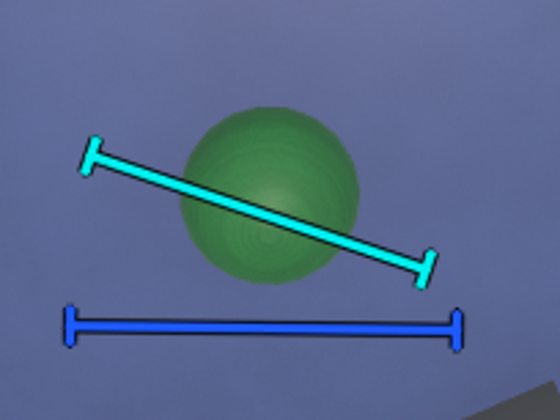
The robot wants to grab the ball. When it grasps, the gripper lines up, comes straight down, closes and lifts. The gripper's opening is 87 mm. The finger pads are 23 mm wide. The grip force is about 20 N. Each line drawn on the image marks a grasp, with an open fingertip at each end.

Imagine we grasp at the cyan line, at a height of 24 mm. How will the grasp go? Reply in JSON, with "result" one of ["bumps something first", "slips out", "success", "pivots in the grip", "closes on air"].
{"result": "success"}
